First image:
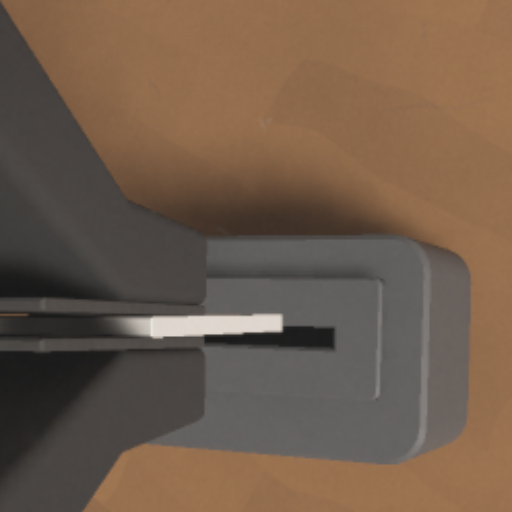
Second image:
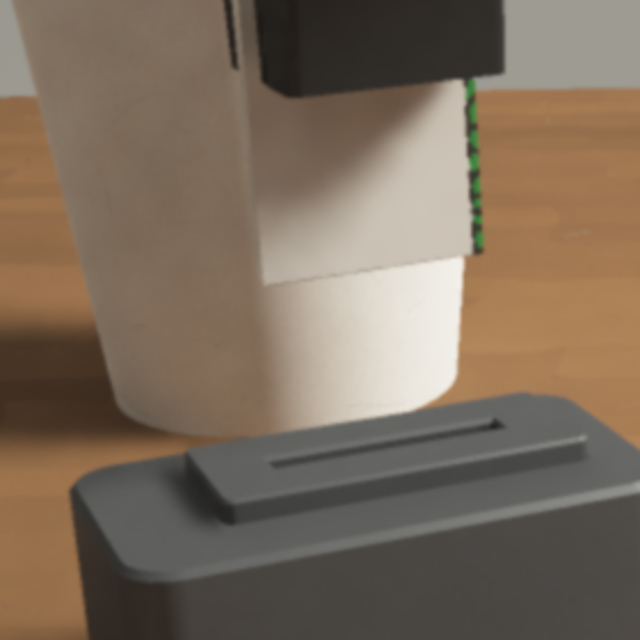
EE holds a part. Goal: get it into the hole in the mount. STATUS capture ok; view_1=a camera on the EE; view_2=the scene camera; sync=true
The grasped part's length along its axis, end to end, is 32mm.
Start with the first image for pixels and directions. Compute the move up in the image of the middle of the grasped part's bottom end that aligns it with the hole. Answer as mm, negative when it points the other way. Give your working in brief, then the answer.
Leading end at (201, 322), hole at (256, 335)
Gap along the axis ≈ 18.6 mm
Pushed straight in, it lands at (260, 323)
Its miss has a component of 12.0 px up in the image
Scale that way ≈ 6.51 px/mm
Offset = 12.0 / 6.51 = 1.8 mm
So: -1.8
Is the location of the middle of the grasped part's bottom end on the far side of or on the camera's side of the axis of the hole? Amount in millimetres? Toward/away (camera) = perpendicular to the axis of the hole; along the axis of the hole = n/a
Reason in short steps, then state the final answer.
The first image: leading end at (201, 322), hole at (256, 335)
The second image: leading end at (373, 268), hole at (385, 442)
Let g be the gap along the axis, d the offset away from the first image's camera, and s the offset downward in the first image
s ≈ -1.8 mm
In the first image it looks 7.4 mm out along the axis: 0.43 g + 0.9 d + 0.01 s = 7.4
In the second image it looks 18.2 mm out along the axis: 0.94 g - 0.1 d - 0.32 s = 18.2
Solving: g = 18.7 mm, d = -0.7 mm
So: Camera's side, 0.7 mm
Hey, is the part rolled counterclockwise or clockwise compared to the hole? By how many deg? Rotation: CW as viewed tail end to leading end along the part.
Counterclockwise, 1°
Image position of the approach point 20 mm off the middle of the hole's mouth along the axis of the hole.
(192, 335)
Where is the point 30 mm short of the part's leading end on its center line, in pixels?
(66, 325)
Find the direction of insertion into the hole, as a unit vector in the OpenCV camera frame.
[0.39, 0.02, 0.92]
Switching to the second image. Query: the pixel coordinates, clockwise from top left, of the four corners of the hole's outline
(267, 457), (491, 418), (501, 427), (275, 466)
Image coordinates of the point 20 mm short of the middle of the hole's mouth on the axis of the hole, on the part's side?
(371, 259)
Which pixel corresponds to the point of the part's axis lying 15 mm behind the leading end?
(362, 125)
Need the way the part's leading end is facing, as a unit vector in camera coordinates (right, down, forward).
[0.02, 0.93, 0.37]
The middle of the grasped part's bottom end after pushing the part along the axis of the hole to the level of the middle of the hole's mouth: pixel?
(386, 436)
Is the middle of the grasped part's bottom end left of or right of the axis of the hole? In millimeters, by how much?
Right, 0.1 mm
